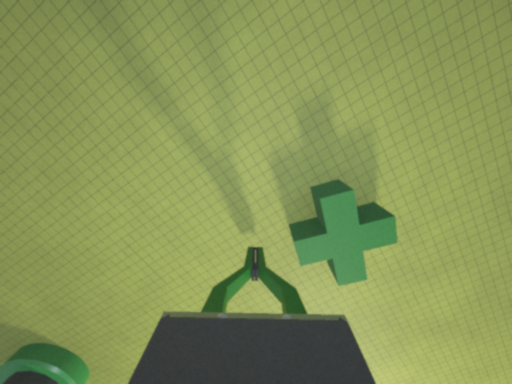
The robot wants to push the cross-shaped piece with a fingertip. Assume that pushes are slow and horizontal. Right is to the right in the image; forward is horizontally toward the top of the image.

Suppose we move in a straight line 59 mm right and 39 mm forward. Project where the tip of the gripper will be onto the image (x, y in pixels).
(326, 213)

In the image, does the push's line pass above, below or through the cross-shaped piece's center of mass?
Above it

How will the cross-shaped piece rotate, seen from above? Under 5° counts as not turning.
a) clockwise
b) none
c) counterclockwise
a
